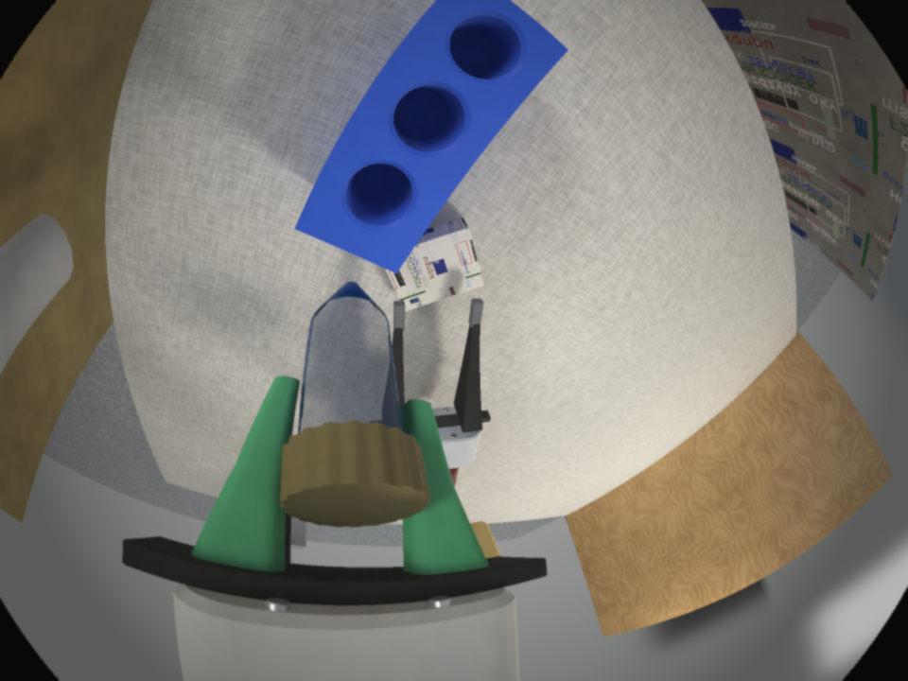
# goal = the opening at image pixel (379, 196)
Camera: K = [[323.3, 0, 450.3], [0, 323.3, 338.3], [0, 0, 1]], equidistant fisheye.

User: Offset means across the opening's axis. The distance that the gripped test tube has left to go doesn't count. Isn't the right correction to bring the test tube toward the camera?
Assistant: Yes
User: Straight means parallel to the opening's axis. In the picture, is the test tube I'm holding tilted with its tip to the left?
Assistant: Yes
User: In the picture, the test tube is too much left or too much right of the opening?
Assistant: Too much left
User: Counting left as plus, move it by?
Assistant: -7 mm
